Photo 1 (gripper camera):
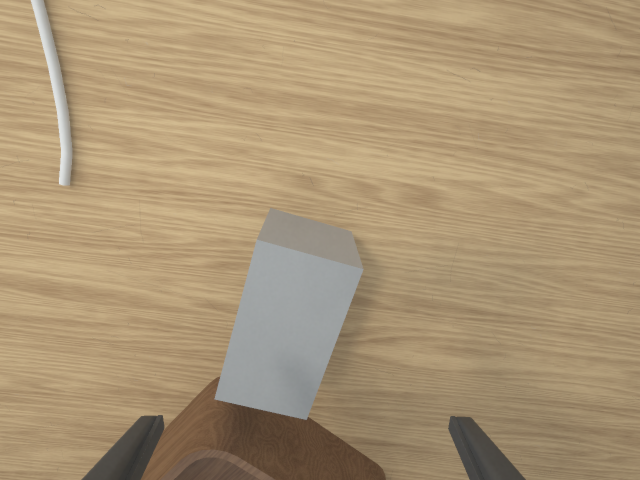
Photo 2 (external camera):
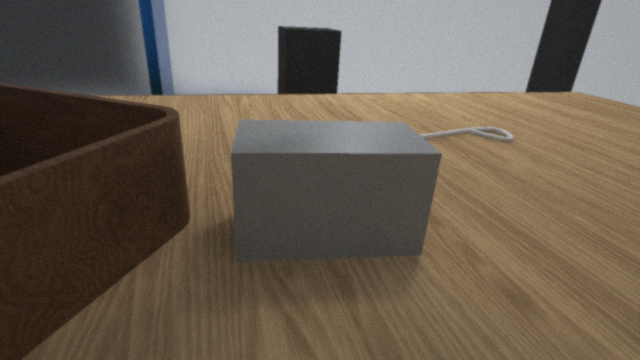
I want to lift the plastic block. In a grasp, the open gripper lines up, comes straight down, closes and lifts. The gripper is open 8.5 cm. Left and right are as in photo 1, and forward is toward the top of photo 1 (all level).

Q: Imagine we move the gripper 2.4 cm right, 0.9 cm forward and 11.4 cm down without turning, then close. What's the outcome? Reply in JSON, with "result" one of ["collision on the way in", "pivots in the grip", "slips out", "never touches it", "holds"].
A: {"result": "collision on the way in"}

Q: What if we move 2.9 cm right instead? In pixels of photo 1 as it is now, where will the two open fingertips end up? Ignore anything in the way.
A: (261, 419) and (543, 420)

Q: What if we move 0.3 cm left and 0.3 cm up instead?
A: (148, 429) and (441, 430)

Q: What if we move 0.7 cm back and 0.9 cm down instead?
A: (177, 416) and (436, 417)

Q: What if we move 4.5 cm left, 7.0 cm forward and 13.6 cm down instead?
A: (158, 140) and (305, 144)
